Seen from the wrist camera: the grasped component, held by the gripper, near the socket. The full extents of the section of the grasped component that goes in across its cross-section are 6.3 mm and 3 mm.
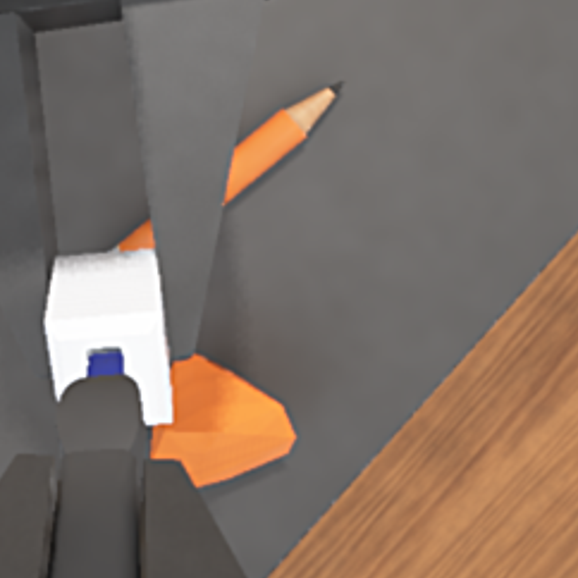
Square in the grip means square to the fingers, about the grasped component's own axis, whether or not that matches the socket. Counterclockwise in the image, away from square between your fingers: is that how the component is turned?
Yes
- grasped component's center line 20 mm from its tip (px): (101, 456)
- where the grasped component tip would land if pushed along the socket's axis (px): (107, 335)
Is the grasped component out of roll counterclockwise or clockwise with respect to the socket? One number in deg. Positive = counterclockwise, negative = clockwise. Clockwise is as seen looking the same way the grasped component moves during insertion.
0.0
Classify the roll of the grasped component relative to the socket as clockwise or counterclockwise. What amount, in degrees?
0.0°
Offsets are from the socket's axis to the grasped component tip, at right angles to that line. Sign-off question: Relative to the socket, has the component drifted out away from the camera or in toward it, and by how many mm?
In toward the camera, 4.1 mm
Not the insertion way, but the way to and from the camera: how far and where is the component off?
4.1 mm too close to the camera
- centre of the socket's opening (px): (104, 355)
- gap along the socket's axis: 6.4 mm
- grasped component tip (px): (106, 360)
